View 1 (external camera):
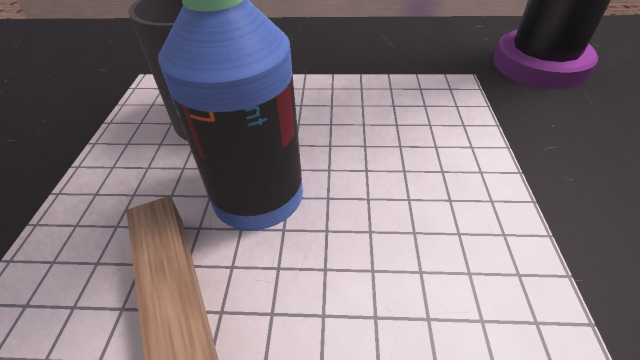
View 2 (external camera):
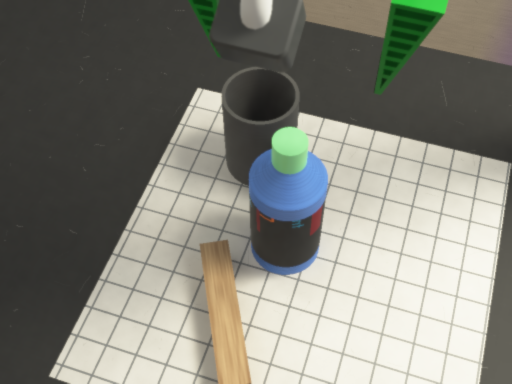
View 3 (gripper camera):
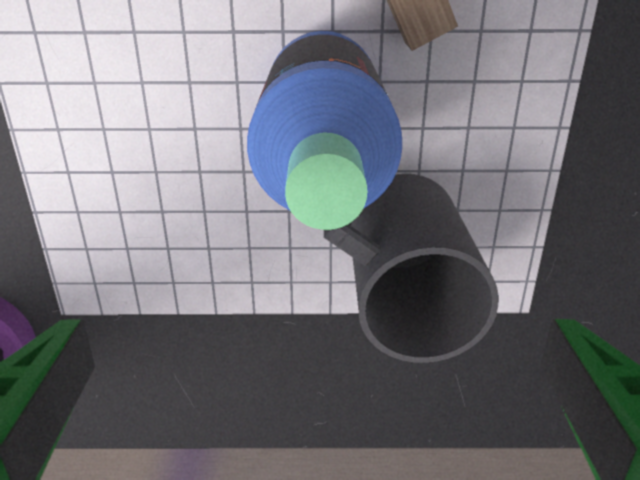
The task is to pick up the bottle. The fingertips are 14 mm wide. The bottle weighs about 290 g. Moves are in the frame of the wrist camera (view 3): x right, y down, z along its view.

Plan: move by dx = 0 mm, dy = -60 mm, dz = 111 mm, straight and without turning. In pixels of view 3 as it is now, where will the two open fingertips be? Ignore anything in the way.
[197, 157] and [437, 157]

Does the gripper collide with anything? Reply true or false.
false
